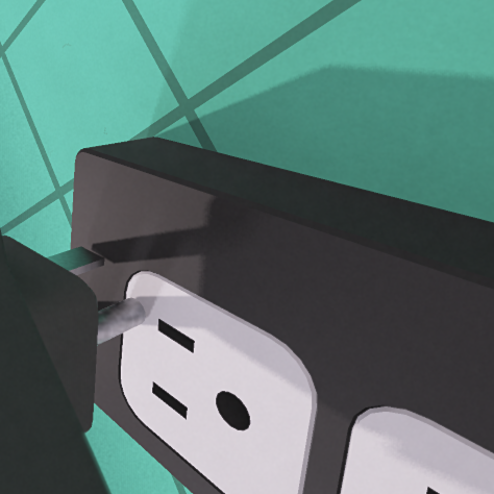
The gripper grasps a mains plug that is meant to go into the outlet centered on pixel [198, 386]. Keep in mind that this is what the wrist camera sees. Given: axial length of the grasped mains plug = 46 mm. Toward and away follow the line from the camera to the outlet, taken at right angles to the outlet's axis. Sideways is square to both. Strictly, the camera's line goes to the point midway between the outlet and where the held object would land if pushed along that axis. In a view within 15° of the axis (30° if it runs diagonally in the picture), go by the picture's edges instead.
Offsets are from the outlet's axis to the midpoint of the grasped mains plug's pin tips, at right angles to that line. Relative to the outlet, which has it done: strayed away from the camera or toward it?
away

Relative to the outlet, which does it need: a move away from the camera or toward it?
toward

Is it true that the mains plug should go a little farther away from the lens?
No

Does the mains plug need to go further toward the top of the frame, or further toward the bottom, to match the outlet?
Further toward the bottom

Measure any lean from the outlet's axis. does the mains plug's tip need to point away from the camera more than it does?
no

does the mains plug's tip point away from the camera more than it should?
yes

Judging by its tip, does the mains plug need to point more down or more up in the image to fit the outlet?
down

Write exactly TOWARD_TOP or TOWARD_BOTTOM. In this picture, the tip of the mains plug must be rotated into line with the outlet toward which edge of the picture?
TOWARD_BOTTOM

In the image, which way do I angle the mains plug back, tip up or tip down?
Tip down
